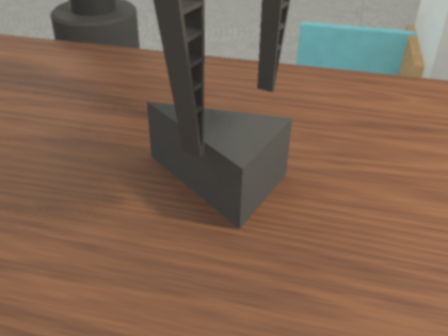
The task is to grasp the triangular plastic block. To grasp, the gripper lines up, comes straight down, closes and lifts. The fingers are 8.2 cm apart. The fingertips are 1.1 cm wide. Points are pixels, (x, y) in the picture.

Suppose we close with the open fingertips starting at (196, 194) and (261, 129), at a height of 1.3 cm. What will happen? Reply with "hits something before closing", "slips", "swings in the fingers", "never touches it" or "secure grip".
secure grip
